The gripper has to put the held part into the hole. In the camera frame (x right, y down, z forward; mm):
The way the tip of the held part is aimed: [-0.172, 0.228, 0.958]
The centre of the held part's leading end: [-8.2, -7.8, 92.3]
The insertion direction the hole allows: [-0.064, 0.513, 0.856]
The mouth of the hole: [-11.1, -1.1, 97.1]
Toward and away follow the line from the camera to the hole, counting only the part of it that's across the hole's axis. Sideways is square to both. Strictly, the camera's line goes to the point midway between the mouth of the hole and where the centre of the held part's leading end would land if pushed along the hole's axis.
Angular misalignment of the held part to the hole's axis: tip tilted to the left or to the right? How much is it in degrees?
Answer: left, 5 deg
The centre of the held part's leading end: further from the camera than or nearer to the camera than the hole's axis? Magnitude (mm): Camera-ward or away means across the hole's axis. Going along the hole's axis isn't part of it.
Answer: further, 3 mm
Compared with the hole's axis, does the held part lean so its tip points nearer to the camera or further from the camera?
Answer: further
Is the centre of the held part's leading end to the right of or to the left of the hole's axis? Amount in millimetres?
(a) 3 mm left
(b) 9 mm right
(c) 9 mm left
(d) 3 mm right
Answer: d
